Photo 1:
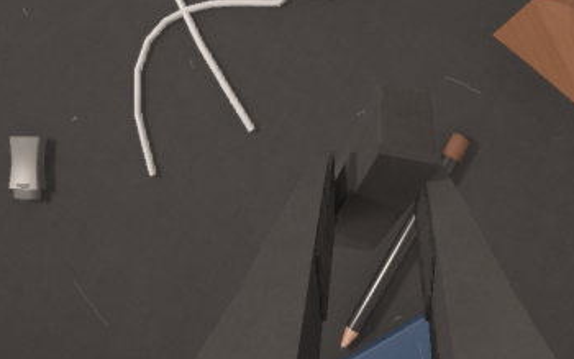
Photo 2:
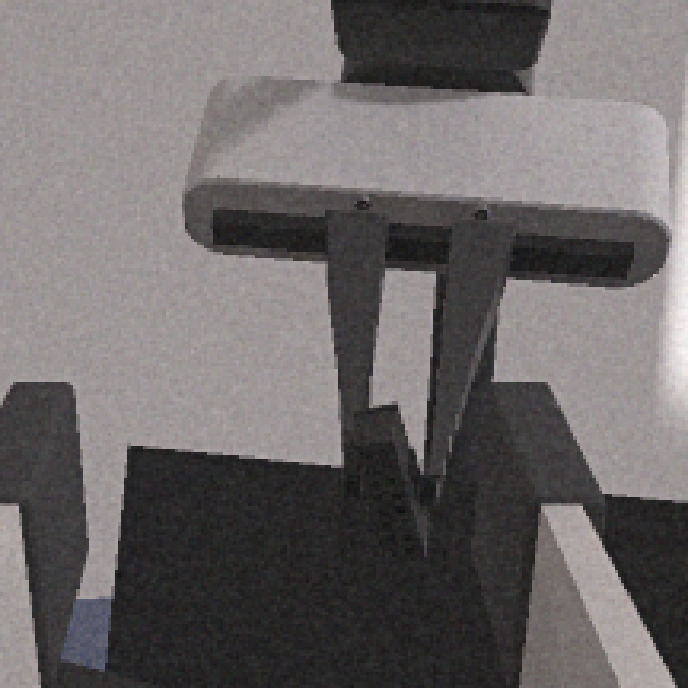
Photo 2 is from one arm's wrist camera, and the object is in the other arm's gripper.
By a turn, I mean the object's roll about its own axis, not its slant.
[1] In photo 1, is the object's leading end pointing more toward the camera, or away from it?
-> Away
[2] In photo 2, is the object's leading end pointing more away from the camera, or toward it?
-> Toward
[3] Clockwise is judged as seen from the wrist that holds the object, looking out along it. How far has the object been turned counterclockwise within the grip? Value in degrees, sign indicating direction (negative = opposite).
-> -18
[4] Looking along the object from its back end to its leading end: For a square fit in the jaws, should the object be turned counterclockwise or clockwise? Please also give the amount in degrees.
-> Counterclockwise, 18 degrees
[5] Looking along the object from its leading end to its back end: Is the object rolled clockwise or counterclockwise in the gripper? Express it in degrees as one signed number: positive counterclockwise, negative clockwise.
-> 18
